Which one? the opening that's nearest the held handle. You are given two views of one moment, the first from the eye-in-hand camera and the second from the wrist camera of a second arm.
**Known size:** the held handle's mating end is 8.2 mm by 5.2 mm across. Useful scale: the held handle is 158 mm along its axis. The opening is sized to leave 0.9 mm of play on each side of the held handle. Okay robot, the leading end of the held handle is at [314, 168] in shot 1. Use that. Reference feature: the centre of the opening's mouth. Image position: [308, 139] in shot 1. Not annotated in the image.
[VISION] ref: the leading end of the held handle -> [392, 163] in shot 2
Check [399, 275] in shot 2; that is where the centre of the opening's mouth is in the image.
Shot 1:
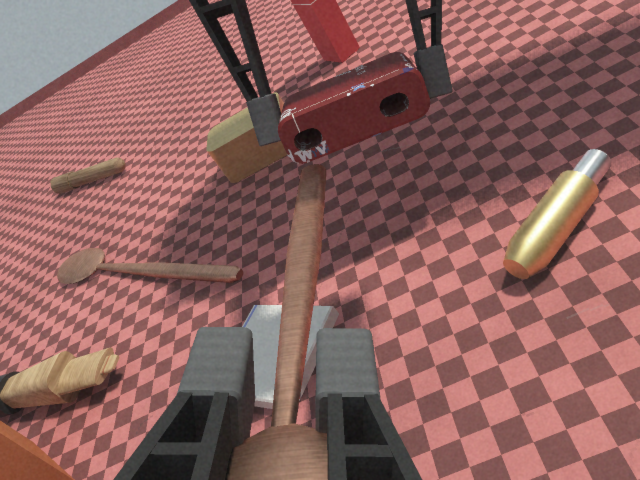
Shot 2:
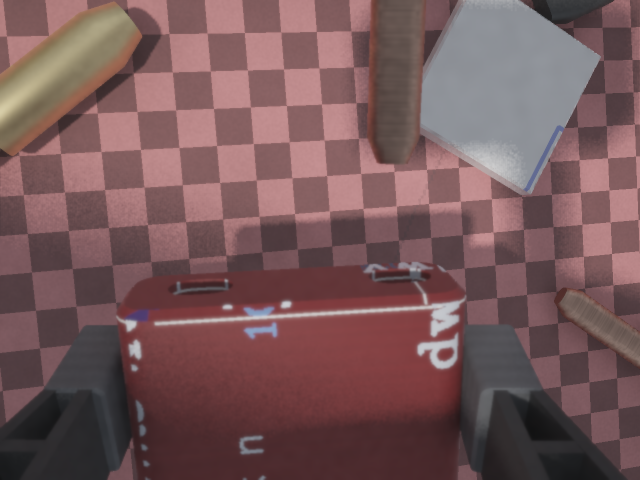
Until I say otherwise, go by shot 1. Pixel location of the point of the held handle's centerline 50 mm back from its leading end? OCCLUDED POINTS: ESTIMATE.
[306, 236]
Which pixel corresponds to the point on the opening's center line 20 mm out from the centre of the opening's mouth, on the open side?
[306, 157]
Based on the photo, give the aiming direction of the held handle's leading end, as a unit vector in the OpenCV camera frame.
[0.03, -0.45, 0.89]
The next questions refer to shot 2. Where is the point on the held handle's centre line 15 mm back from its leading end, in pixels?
[396, 65]
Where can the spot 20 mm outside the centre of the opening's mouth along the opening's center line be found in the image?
[401, 149]
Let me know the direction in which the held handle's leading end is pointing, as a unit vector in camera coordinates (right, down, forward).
[-0.01, 0.96, 0.27]
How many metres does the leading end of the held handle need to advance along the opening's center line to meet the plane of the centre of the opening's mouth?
0.017 m
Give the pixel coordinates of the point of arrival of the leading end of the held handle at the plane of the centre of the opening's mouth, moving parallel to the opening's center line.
[391, 265]
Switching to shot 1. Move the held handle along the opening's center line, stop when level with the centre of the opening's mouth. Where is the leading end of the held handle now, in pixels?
[314, 153]
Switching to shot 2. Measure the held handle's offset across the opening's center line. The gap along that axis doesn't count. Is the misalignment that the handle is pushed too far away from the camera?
Yes
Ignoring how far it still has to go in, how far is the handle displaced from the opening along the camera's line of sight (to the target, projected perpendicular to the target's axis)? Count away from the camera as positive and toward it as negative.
+5 mm
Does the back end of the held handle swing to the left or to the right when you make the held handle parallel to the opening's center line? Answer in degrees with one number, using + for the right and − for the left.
-2
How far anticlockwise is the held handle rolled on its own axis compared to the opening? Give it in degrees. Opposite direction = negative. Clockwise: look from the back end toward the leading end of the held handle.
-10
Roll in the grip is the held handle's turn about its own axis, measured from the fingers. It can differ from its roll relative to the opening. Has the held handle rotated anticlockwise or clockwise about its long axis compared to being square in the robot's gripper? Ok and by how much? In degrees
anticlockwise, 13 deg
